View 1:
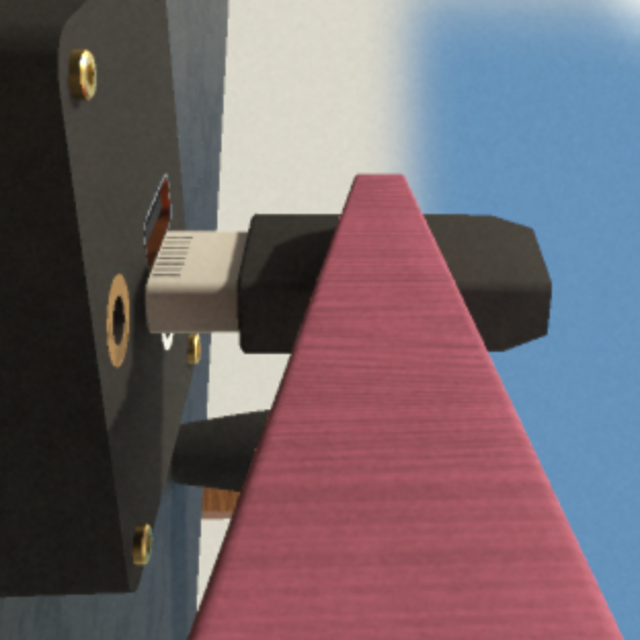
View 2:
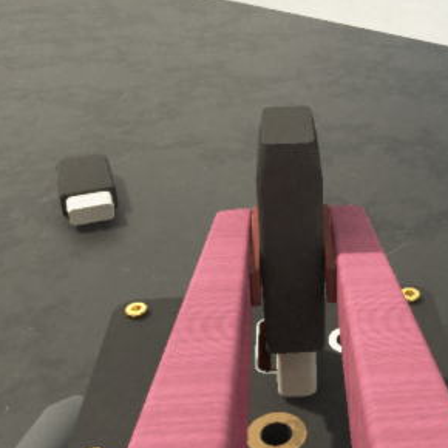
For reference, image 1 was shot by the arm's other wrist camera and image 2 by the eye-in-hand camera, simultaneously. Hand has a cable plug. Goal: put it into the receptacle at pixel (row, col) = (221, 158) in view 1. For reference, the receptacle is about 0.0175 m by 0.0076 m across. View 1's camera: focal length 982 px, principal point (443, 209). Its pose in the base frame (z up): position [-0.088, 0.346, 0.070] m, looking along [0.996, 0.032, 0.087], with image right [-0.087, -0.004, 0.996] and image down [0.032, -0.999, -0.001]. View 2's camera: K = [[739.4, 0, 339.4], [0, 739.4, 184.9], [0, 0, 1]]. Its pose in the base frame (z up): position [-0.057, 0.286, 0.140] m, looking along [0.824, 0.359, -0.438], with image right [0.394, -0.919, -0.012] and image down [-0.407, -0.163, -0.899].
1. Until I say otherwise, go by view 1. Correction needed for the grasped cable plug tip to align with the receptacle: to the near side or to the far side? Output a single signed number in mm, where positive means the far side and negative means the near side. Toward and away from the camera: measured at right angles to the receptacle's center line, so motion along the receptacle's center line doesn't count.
6
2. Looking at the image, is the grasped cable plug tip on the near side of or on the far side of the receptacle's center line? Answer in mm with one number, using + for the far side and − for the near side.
-6
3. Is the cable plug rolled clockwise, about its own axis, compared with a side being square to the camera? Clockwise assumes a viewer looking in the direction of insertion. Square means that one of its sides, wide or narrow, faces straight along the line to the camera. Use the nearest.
No
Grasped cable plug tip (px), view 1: (157, 280)
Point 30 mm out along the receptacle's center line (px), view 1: (374, 221)
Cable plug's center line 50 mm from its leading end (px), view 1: (530, 279)
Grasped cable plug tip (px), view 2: (296, 366)
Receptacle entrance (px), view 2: (276, 344)
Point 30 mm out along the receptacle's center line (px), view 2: (268, 217)
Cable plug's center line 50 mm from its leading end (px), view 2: (287, 130)
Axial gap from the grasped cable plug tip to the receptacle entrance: 1 mm
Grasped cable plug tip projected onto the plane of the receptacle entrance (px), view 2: (296, 371)
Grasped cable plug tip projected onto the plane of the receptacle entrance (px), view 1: (148, 280)
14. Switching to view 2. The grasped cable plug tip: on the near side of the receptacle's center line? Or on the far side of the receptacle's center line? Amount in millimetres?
Near side, 9 mm
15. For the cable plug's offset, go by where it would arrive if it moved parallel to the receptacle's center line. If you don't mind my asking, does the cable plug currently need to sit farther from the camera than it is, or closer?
farther
